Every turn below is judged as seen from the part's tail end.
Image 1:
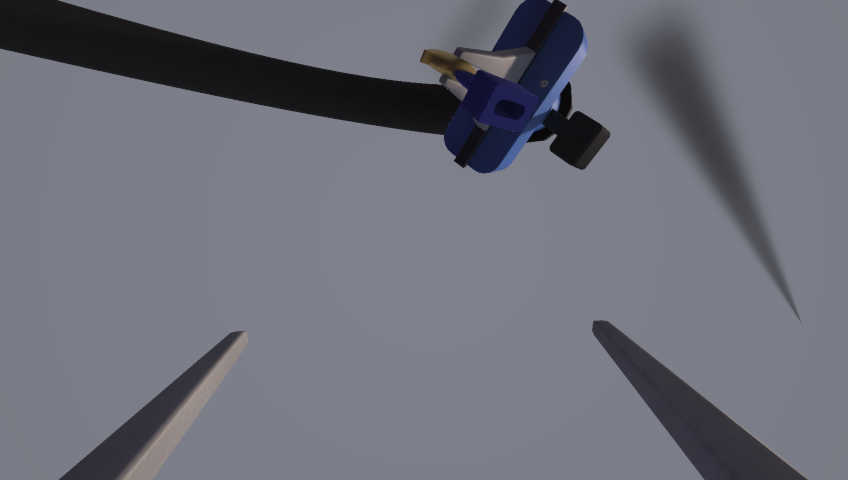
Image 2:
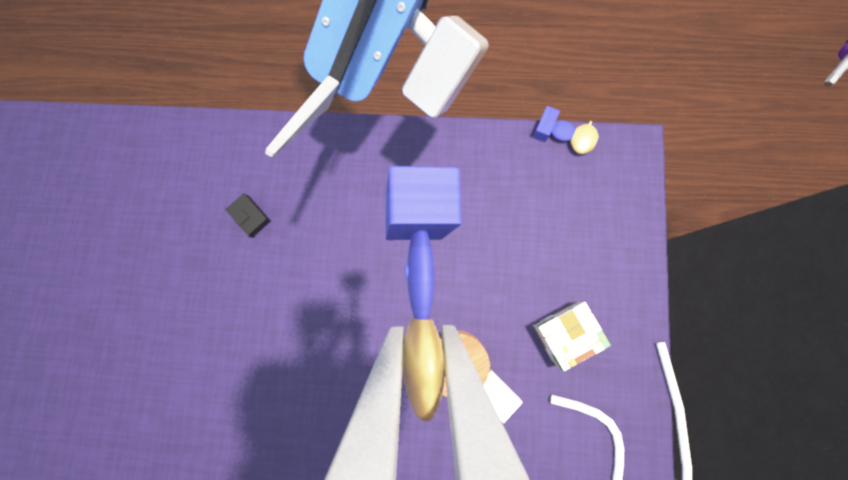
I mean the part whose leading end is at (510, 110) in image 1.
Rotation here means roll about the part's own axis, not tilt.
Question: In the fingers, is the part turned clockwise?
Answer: Yes
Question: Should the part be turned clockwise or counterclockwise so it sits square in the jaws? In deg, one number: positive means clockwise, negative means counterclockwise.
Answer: -7
